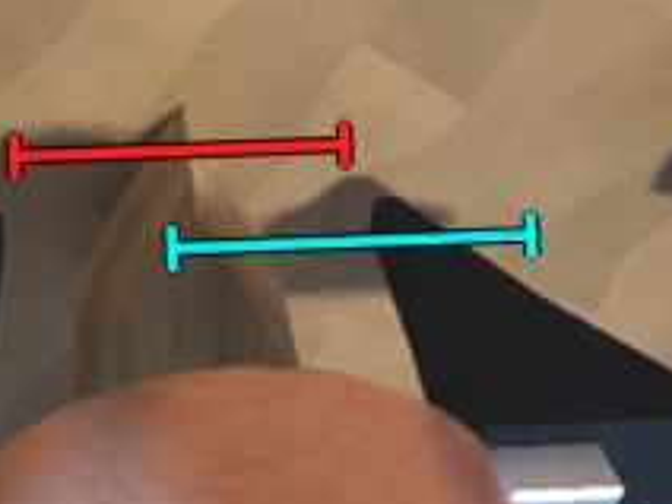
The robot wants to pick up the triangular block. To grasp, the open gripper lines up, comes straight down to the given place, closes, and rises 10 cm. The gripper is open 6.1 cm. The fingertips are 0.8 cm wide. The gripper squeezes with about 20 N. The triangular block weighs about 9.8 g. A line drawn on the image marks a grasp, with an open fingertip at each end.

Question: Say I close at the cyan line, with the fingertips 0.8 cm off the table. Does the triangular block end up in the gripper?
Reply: No
